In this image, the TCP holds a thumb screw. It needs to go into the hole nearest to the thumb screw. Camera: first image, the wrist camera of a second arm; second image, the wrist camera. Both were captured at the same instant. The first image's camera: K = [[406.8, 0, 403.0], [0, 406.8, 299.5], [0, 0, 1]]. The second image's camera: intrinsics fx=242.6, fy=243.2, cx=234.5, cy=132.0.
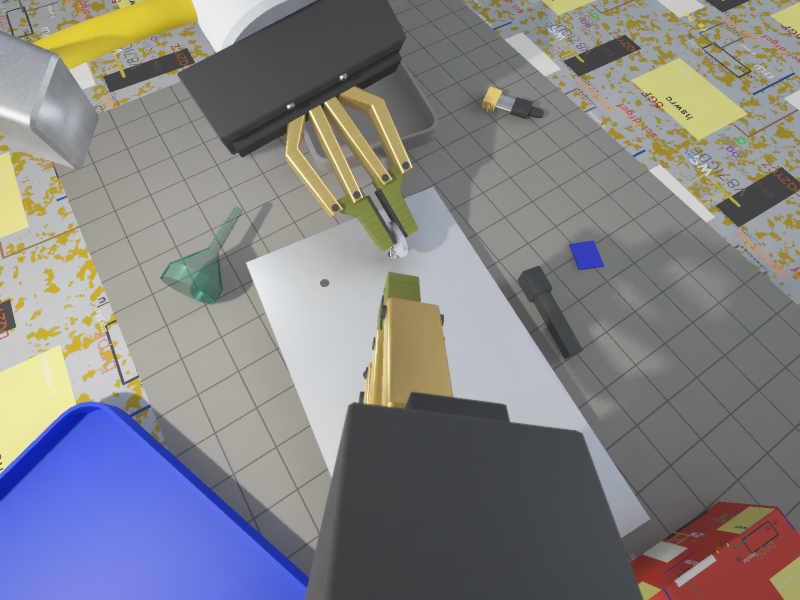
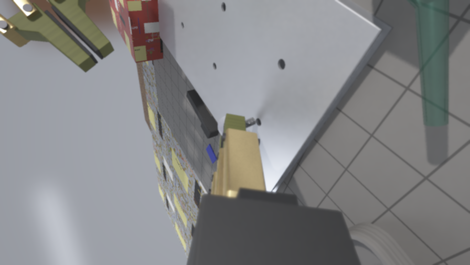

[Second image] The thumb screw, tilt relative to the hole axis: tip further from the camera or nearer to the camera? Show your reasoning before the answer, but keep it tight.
If it were straight, the thumb screw would be seen about 58° from end-on
It's seen about 63° from end-on
Its back end leans 63 - 58 = 5° further from the camera, so its tip points nearer to the camera
Final answer: nearer
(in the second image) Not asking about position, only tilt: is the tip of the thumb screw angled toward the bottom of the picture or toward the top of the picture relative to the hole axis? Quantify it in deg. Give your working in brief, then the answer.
Tip at [254, 120]
20 mm back along its center line: [230, 130]
If it were straight, that would be at [230, 128]
The difference has a component of 2.2 px toward the bottom of the picture
At about 1.43 px/mm, that's 2.2 / 1.43 = 1.5 mm
Its back end leans asin(1.5 / 20) = 4° that way, so its tip points toward the top of the picture
Final answer: up, 4 degrees
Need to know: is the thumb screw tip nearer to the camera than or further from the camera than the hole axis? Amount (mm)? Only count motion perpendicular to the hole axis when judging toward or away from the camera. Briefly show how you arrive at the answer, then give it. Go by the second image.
The second image: tip at [254, 120], hole at [258, 122]
The first image: tip at [394, 254], hole at [392, 253]
Let g be the gap along the axis, d the offset away from the second image's camera, and s the offset downward in the second image
s ≈ -2.1 mm
In the second image it looks 2.8 mm out along the axis: 0.84 g + 0.55 d = 2.8
In the first image it looks 1.3 mm across the axis (right is positive): 0.99 d + 0.14 s = 1.3
Solving: g = 2.3 mm, d = 1.6 mm
Final answer: further, 1.6 mm
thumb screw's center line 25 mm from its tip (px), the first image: [397, 233]
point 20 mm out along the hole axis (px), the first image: [392, 238]
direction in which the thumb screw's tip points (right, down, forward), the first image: [-0.11, 0.45, 0.88]
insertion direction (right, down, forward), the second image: [0.84, -0.29, 0.45]
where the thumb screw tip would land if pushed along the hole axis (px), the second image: [256, 119]
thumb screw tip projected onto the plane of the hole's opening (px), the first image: [394, 256]
